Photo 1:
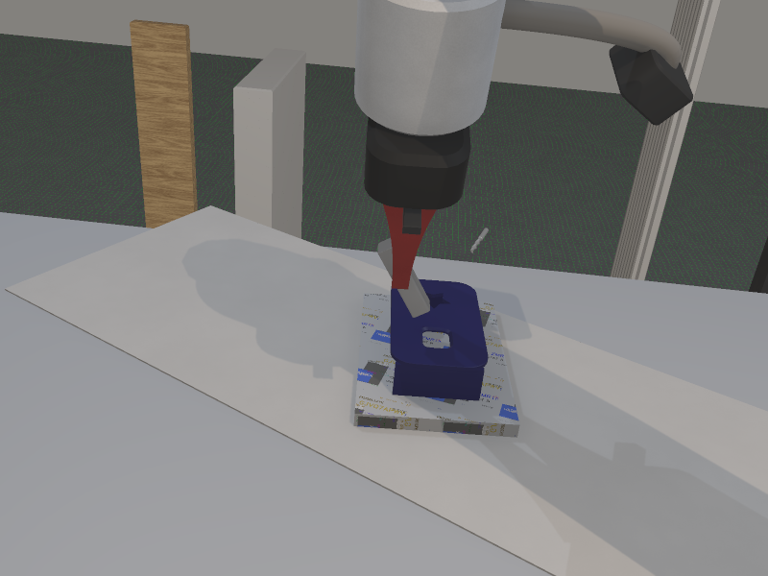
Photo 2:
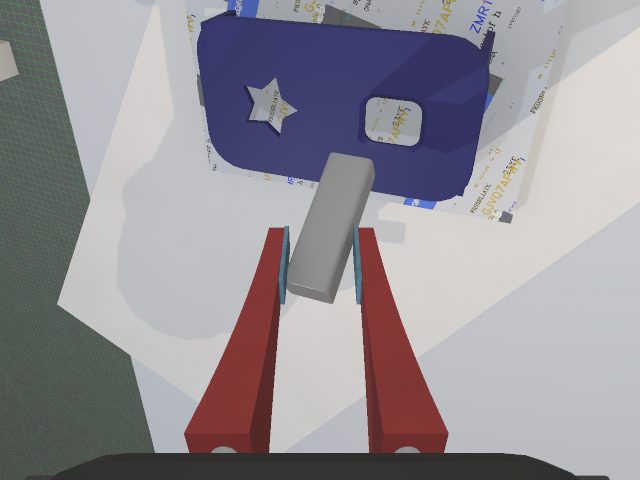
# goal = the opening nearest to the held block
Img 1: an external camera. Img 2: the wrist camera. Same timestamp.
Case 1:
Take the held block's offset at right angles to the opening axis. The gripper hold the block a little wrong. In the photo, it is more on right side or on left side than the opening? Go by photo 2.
Left side
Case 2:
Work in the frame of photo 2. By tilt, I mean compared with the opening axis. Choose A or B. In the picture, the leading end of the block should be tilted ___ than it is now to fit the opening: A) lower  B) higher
A
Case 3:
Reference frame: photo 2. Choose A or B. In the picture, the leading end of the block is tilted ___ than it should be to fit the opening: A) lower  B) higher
B
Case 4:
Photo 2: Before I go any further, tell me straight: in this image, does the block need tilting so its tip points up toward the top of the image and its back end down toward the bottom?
No
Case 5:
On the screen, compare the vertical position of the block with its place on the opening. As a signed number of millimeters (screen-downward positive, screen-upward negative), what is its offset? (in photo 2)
+11.8 mm
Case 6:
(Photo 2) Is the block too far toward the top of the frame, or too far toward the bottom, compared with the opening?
Too far toward the bottom
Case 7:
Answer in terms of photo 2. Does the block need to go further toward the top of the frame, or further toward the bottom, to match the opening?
Further toward the top
